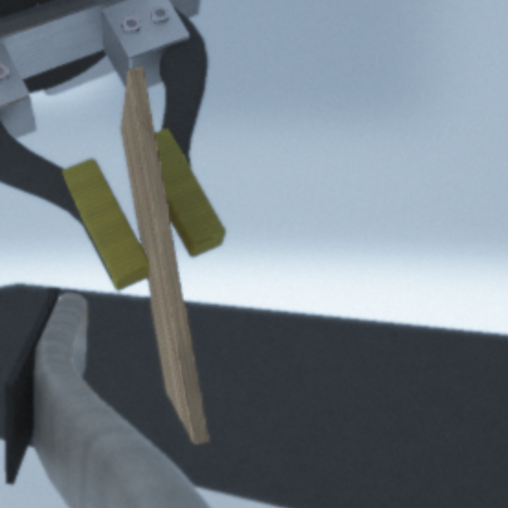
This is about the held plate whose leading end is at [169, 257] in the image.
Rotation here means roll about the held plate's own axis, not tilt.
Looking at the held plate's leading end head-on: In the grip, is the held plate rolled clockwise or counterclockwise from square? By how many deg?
14 deg clockwise
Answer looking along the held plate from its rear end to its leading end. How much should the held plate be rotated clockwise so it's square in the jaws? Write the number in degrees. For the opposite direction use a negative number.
14
